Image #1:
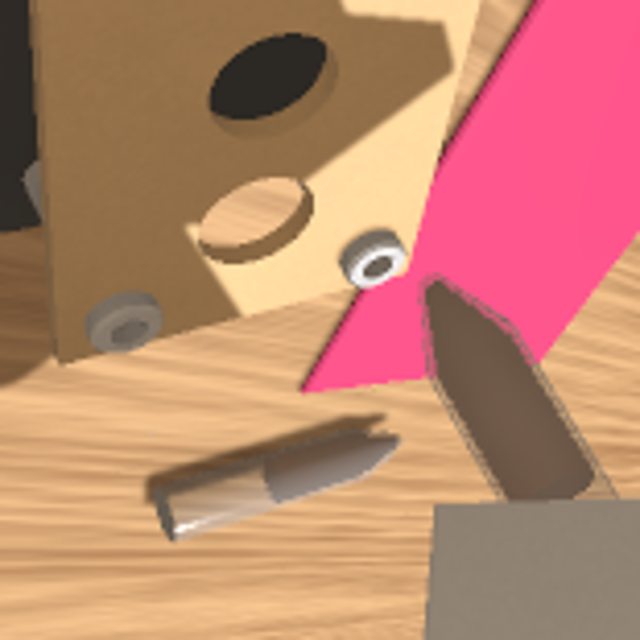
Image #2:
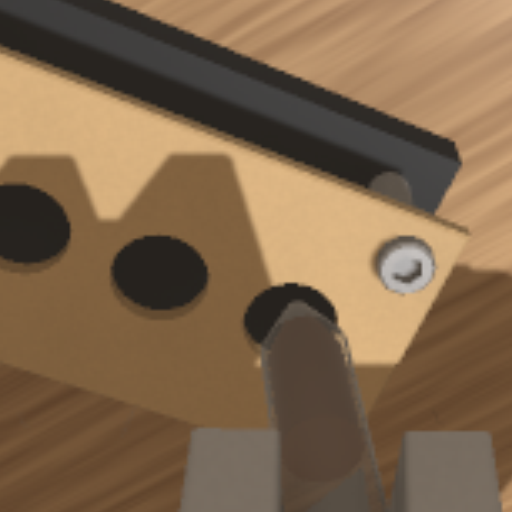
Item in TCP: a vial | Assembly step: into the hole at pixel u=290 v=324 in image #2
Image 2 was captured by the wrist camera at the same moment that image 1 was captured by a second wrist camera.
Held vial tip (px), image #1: (429, 280)
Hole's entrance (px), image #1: (257, 222)
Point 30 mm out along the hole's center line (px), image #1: (412, 492)
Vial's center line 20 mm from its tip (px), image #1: (542, 471)
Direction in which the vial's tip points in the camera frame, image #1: [-0.50, -0.80, 0.32]
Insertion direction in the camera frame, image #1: [-0.51, -0.77, 0.37]
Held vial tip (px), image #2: (297, 310)
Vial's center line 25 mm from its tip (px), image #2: (326, 469)
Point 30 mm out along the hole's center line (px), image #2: (302, 495)
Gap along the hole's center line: 13.5 mm
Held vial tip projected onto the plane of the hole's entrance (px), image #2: (292, 245)
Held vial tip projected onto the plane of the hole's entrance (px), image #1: (360, 170)

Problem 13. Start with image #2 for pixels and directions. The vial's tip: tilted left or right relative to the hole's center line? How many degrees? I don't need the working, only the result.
Left, 3°

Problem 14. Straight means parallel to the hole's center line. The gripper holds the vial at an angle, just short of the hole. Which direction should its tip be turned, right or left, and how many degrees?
Right, 3 degrees

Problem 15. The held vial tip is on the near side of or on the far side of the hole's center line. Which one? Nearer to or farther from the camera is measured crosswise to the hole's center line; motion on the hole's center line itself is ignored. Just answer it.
Near side

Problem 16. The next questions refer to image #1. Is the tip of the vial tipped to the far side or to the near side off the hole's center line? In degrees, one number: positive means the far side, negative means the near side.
-3
